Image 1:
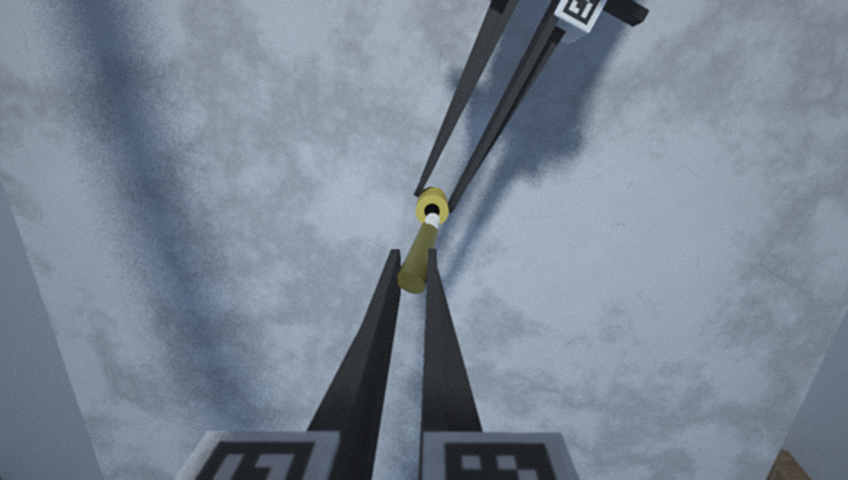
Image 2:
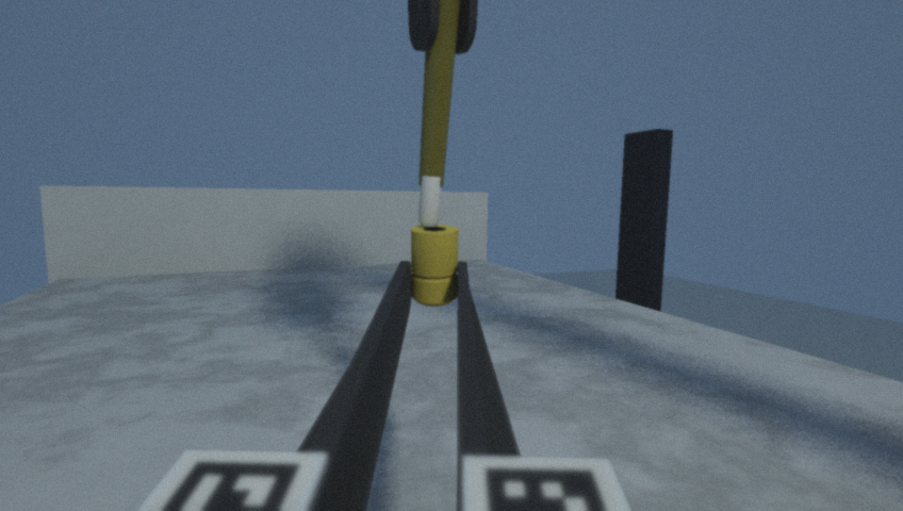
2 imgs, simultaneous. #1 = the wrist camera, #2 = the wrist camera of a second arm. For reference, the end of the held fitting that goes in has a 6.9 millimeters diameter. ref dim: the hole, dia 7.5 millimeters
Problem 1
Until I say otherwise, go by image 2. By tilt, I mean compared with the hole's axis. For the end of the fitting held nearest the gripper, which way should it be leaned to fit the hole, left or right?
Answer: left
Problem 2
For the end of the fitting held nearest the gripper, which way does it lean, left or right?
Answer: right
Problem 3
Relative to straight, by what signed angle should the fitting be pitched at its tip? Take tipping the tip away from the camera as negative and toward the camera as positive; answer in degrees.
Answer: -5°
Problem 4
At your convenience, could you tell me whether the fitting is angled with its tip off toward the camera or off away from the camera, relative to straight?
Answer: Toward
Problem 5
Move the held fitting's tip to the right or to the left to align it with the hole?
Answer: Right
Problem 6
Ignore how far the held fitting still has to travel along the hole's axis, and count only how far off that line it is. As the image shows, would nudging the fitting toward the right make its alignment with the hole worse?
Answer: No
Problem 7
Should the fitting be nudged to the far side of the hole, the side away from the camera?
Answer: No
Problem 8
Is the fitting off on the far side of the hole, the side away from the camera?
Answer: Yes
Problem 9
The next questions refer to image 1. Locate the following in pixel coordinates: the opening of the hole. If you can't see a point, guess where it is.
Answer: (432, 211)
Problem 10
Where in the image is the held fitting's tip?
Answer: (433, 219)
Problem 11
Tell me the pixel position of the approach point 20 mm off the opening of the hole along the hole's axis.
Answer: (431, 221)
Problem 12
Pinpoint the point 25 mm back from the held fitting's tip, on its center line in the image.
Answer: (426, 237)
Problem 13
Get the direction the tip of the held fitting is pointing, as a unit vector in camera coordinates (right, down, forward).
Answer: [0.14, -0.32, 0.94]
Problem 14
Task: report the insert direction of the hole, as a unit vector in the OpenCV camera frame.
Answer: [0.04, -0.28, 0.96]
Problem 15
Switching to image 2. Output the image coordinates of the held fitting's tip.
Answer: (428, 225)
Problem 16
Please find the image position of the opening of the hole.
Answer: (434, 228)
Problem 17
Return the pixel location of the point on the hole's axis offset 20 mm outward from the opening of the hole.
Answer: (434, 165)
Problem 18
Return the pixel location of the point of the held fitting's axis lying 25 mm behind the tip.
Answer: (433, 147)
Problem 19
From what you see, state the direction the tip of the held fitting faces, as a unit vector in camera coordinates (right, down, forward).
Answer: [-0.07, 0.98, 0.16]
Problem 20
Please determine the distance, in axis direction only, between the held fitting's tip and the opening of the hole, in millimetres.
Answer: 0.4
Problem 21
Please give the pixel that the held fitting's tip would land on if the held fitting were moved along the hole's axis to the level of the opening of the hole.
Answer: (428, 226)
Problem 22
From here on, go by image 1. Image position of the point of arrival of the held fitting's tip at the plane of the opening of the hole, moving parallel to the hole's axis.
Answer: (433, 219)
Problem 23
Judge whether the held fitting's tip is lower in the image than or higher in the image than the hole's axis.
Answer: Lower
